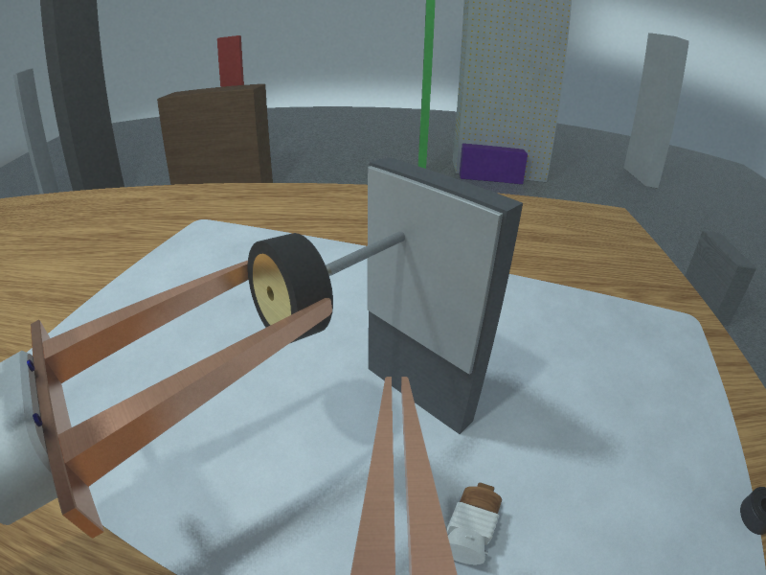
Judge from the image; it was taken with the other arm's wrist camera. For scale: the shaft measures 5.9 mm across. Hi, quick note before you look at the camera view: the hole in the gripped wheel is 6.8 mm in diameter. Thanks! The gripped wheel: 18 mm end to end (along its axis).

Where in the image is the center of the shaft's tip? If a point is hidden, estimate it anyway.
(325, 271)
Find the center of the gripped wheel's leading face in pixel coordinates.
(304, 282)
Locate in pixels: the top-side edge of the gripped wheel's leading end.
(289, 235)
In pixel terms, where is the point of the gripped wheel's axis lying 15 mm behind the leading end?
(276, 291)
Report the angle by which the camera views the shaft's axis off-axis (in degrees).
59°
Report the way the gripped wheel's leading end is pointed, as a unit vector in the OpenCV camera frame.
[0.75, -0.27, 0.60]
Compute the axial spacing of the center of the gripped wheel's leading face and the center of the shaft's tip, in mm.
13.8 mm
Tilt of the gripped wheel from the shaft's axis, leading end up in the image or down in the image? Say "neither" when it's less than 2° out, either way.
Down
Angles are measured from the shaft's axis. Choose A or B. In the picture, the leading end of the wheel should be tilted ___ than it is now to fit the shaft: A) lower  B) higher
B
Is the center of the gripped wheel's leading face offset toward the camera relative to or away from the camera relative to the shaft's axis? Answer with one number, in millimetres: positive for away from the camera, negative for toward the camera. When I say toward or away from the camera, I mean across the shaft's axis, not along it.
-1.3
